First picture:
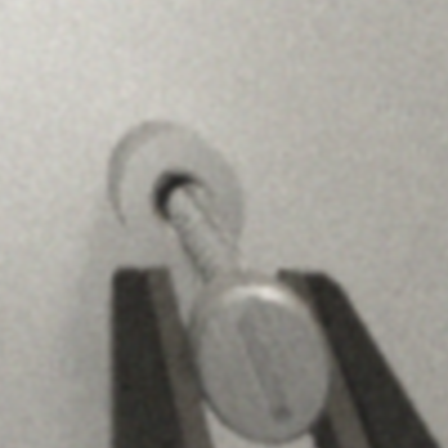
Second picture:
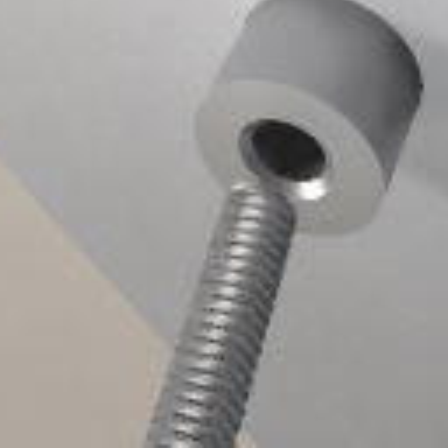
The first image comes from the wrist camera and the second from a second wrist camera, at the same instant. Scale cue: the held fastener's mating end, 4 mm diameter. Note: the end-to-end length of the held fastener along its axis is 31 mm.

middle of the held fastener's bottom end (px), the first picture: (191, 211)
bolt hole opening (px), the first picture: (182, 202)
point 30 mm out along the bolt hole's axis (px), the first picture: (276, 301)
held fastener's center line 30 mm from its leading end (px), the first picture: (260, 362)
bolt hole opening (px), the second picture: (285, 158)
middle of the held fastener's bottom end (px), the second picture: (262, 205)
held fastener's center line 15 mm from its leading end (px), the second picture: (193, 431)
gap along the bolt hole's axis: 4 mm
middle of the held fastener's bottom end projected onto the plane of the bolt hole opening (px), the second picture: (283, 158)
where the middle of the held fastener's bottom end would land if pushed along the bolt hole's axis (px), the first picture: (182, 201)
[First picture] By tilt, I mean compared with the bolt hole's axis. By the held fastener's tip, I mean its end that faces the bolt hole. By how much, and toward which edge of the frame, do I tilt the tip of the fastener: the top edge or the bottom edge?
4° toward the bottom edge
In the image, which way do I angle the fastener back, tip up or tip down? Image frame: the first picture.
Tip down
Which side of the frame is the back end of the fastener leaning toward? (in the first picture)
Left
